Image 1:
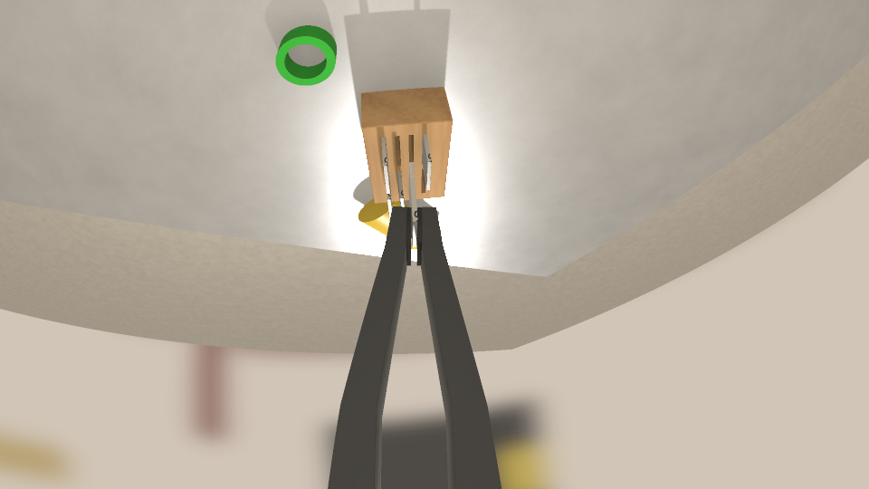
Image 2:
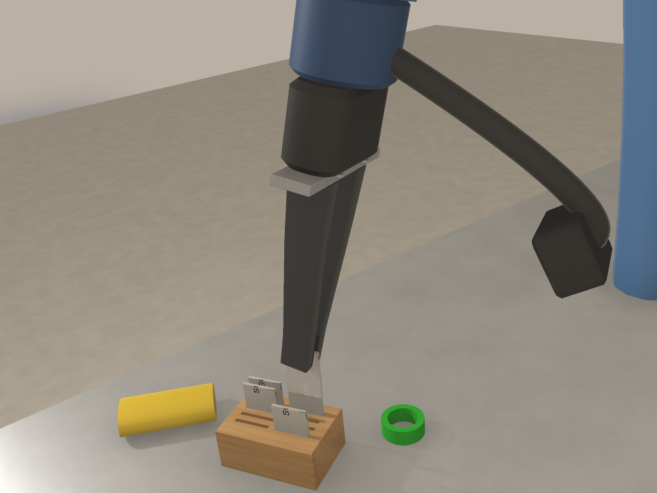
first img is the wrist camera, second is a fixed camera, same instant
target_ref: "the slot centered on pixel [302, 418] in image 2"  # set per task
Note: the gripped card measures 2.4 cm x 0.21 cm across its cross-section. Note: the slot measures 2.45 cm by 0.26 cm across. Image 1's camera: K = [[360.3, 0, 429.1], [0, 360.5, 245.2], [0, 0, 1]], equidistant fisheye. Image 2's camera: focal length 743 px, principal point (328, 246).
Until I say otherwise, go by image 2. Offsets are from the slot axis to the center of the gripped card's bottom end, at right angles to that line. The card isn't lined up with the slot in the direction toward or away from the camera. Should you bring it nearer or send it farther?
Farther
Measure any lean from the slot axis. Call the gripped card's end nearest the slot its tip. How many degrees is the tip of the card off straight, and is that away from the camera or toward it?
2.7°, toward the camera
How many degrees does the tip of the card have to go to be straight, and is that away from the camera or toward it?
2.7°, away from the camera
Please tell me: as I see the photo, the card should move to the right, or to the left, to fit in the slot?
To the left
